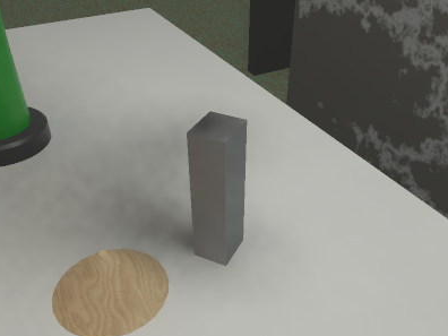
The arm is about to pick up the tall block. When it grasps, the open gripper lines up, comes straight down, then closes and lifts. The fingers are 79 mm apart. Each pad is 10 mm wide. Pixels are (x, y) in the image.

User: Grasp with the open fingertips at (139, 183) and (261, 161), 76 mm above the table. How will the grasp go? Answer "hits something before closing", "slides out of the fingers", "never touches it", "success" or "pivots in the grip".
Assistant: slides out of the fingers
